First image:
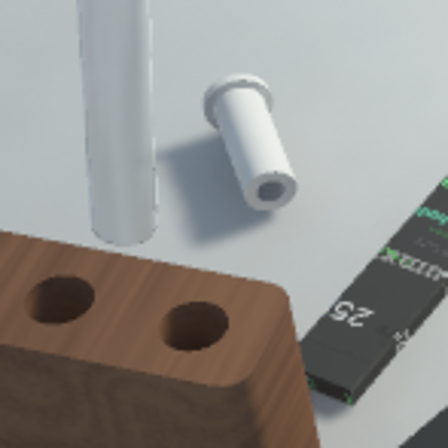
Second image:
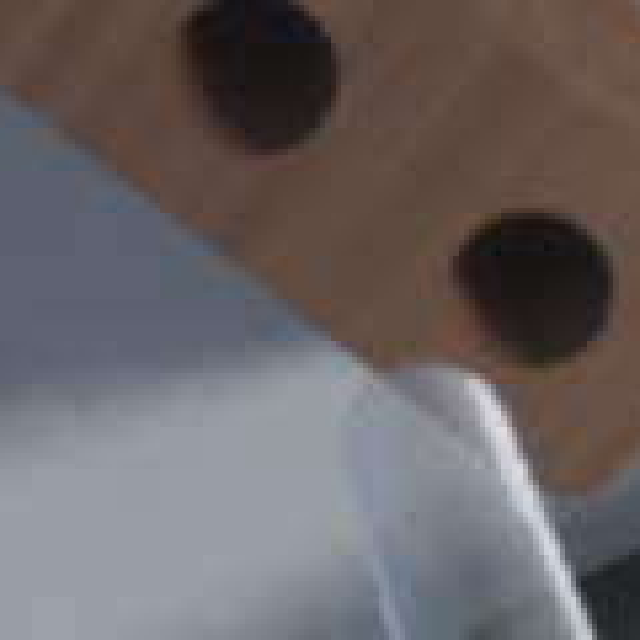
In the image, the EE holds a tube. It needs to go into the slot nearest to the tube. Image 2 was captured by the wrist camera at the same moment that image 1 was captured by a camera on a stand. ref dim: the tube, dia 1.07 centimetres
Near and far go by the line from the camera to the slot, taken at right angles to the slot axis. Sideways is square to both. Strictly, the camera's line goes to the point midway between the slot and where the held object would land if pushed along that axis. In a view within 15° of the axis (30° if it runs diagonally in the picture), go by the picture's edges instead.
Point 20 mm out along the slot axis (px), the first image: [173, 246]
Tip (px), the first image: [124, 227]
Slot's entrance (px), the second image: [530, 290]
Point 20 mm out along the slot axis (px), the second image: [530, 387]
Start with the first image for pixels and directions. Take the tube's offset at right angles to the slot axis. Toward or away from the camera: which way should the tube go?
Away from the camera
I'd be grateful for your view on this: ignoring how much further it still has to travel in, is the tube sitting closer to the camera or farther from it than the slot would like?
closer
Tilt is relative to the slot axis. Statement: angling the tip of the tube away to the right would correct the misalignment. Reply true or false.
true
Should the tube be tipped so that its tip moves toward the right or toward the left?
Its tip should move toward the right.
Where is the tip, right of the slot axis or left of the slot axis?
Left
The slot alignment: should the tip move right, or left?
Right
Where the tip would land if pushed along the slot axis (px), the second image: [435, 295]
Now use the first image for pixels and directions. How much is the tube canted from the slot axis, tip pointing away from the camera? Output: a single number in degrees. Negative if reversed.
0
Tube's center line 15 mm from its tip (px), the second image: [453, 529]
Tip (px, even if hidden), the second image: [423, 437]
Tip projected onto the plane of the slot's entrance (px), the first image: [155, 339]
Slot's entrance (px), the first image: [193, 326]
